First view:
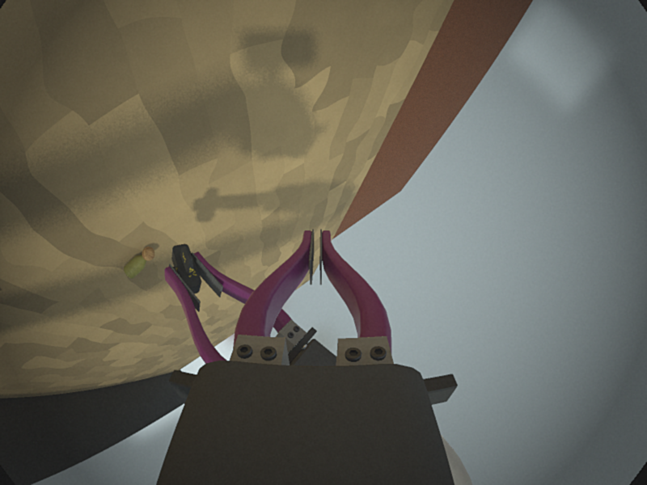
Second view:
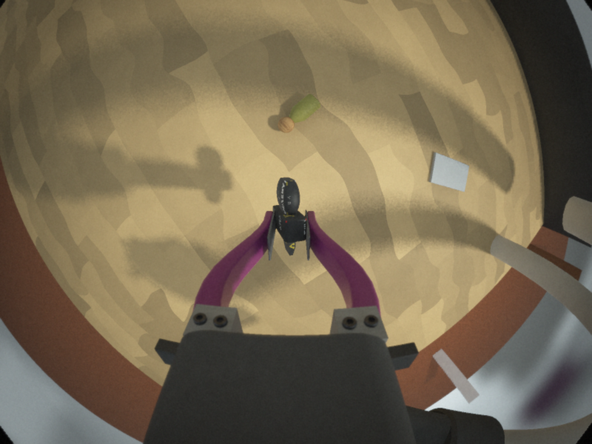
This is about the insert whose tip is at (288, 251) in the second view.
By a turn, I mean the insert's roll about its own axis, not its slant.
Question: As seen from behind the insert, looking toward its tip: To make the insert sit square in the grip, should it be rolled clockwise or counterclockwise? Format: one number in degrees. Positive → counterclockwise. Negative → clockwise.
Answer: -17
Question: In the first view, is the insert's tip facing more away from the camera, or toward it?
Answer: toward
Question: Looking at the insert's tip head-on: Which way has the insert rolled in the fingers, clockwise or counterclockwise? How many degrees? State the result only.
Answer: clockwise, 17°
